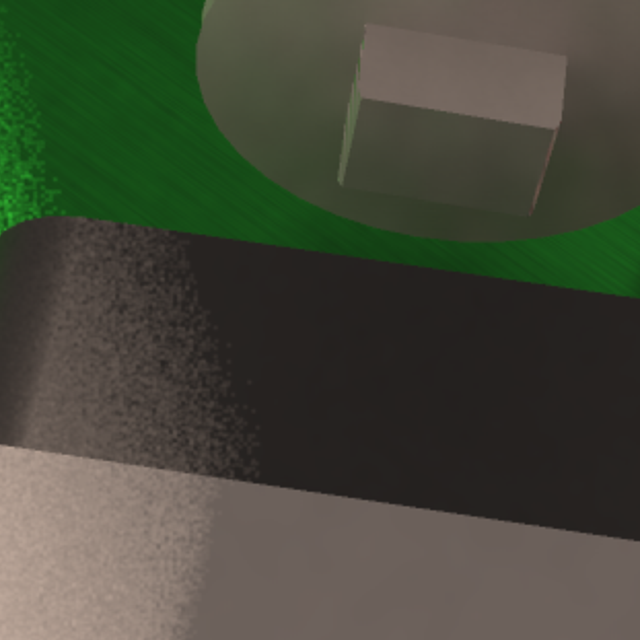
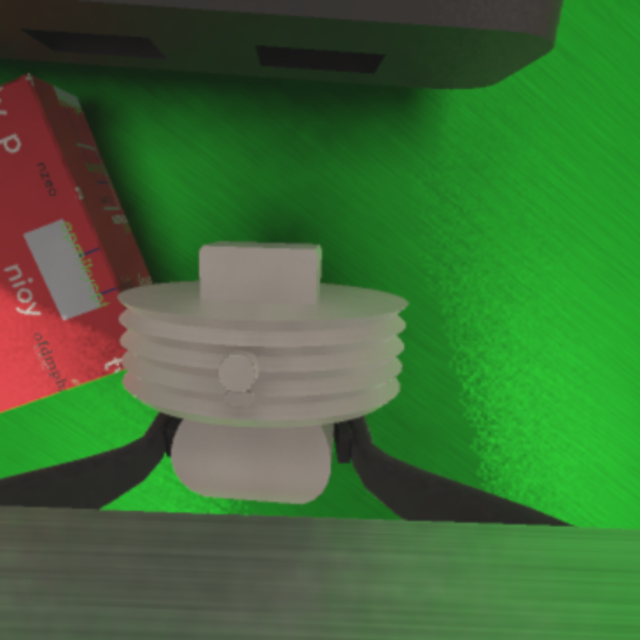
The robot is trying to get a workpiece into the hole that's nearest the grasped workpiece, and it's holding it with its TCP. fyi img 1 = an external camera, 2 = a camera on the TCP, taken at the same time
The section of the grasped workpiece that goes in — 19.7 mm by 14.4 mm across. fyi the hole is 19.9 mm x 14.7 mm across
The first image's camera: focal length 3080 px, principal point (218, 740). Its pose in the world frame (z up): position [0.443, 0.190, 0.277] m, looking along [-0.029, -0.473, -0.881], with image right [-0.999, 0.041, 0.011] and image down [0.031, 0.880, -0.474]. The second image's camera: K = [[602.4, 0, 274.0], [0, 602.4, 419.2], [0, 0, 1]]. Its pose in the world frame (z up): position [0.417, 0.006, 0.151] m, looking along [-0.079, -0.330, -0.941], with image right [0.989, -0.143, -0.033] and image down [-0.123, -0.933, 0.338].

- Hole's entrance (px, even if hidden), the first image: (327, 412)
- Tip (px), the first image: (446, 158)
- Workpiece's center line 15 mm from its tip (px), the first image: (459, 40)
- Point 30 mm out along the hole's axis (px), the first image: (374, 162)
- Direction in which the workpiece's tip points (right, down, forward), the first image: [-0.12, 0.87, -0.47]
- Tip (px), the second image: (263, 245)
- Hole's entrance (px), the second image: (318, 60)
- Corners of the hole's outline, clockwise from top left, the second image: (255, 45), (386, 54), (374, 74), (260, 65)
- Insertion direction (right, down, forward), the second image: [0.07, -0.94, -0.34]
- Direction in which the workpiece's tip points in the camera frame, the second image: [0.02, -0.94, -0.34]
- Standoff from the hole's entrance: 29 mm
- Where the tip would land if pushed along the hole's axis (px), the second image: (275, 53)
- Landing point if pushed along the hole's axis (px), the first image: (403, 405)
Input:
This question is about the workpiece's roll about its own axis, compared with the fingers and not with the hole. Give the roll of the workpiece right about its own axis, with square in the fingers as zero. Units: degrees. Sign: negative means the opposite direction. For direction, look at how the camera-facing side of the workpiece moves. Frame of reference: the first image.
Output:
5.1
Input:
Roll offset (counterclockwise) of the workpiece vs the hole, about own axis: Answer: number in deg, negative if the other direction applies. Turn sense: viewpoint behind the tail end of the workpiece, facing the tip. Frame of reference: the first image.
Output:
5.1
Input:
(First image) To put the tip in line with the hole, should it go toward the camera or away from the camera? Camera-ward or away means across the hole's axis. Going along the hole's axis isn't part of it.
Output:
Away
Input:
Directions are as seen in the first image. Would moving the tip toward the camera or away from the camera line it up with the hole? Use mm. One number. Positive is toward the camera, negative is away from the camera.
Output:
-3
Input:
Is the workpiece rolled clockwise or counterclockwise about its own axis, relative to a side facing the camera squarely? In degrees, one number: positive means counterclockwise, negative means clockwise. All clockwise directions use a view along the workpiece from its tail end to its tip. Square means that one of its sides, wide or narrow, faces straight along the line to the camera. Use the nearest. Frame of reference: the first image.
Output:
5.2
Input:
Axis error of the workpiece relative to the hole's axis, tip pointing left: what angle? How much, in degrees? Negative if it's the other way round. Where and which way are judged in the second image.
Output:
2.6
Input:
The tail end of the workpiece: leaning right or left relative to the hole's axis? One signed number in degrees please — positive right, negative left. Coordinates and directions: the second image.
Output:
2.6
